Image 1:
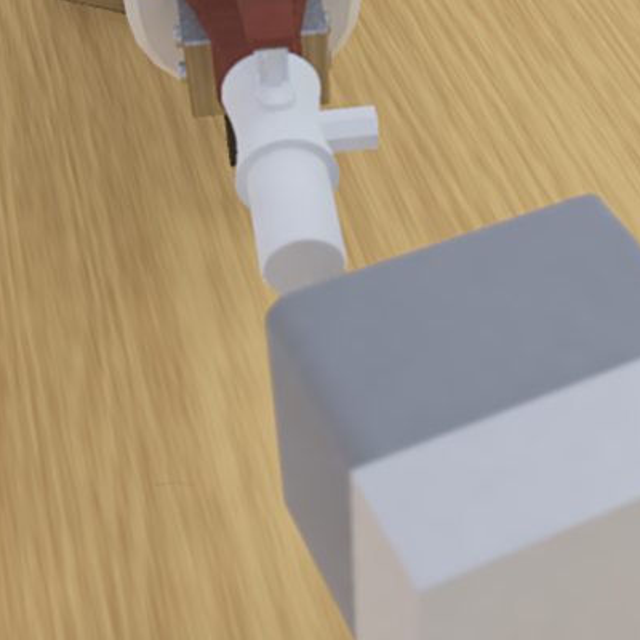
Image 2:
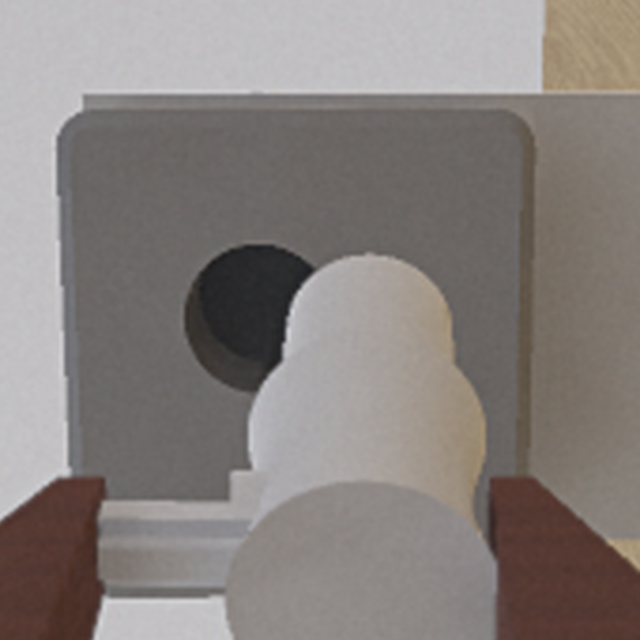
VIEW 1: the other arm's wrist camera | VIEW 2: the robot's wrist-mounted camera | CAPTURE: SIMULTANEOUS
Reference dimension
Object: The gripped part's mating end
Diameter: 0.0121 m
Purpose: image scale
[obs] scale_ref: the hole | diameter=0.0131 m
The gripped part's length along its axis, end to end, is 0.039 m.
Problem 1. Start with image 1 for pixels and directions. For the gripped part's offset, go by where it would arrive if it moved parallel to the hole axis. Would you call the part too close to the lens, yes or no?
No
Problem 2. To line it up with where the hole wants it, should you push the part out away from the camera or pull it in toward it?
Pull in
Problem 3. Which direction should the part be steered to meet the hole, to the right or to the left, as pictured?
It should be steered to the right.
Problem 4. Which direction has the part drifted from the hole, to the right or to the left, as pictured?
It has drifted to the left.
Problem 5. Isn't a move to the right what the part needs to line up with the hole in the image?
Yes
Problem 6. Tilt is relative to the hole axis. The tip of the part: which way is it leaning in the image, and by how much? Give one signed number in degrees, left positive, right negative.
15°
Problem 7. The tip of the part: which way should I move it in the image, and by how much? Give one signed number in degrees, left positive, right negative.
-15°
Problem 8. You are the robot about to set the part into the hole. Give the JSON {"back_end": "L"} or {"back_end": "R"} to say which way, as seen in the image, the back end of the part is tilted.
{"back_end": "R"}
